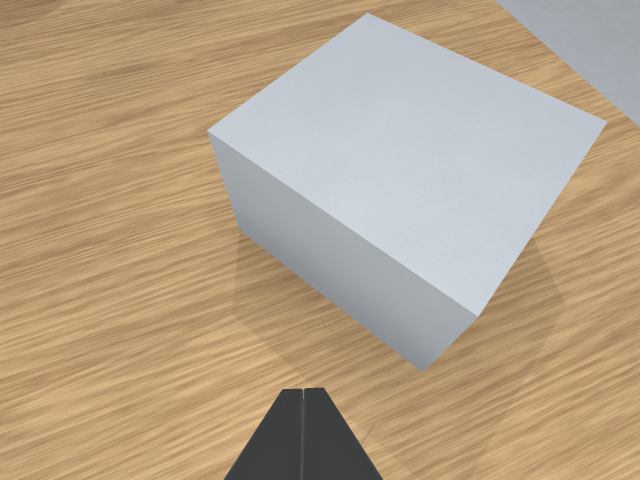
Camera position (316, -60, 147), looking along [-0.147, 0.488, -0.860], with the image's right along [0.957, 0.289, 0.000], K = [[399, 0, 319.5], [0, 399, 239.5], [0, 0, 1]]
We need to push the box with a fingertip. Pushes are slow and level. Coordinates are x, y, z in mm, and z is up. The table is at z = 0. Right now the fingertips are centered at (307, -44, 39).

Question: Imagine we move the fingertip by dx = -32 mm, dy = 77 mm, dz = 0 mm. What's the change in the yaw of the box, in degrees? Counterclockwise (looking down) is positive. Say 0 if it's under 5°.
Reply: -25

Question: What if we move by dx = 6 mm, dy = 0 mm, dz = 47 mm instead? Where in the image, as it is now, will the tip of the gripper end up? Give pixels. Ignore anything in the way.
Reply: (328, 357)
